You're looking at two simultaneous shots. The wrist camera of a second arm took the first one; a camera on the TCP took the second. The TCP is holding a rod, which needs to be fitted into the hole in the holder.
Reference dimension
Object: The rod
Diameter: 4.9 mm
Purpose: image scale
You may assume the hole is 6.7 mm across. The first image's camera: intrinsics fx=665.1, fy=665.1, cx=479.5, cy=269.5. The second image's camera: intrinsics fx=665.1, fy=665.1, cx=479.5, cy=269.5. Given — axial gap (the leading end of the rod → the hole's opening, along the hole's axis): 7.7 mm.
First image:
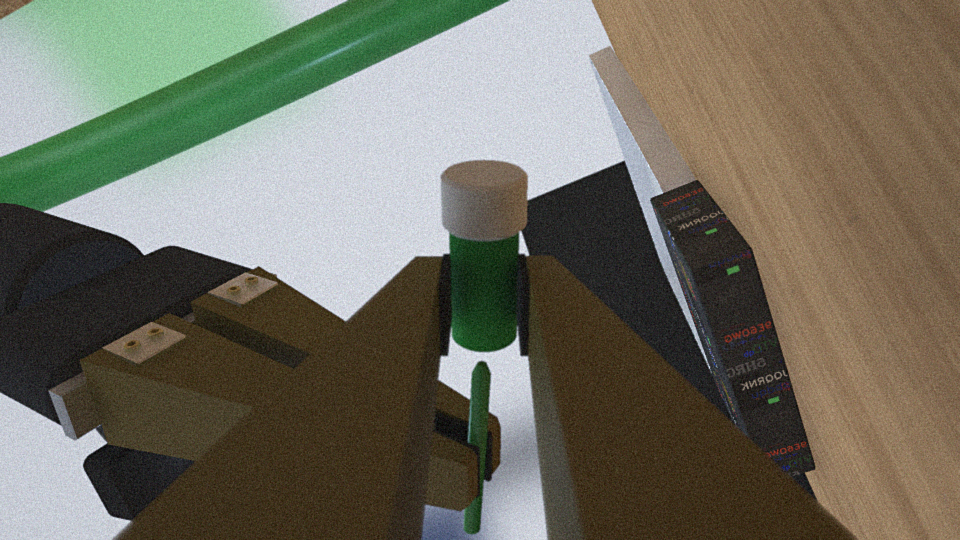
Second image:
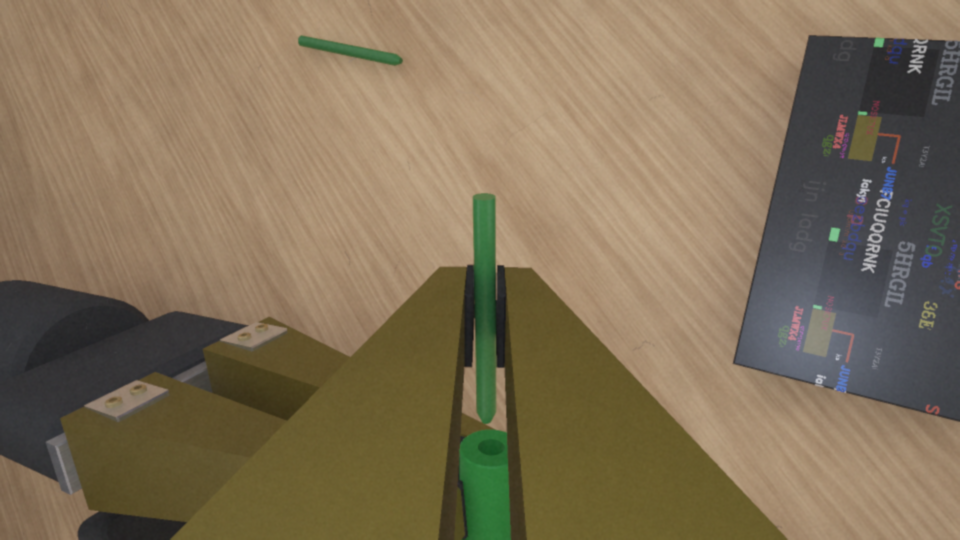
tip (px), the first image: (482, 363)
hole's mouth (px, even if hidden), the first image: (484, 334)
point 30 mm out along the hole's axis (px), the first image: (484, 431)
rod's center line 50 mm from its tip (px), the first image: (473, 509)
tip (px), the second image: (486, 420)
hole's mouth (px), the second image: (491, 447)
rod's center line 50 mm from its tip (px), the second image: (484, 229)
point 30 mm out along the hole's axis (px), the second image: (493, 339)
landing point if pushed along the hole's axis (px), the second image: (486, 446)
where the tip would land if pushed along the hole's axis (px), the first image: (482, 337)
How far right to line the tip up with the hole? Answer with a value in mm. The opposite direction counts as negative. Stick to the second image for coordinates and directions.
1.3
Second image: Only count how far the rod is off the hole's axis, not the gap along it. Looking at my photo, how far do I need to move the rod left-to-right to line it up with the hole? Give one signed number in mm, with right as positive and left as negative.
+1.3 mm
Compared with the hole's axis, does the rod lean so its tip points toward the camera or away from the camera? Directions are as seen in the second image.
away
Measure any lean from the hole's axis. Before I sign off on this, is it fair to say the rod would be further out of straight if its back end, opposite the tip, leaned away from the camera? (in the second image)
No
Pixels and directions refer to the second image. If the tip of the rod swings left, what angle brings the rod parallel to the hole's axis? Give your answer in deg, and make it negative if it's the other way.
1
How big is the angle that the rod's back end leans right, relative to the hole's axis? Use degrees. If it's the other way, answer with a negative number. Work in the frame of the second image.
-1
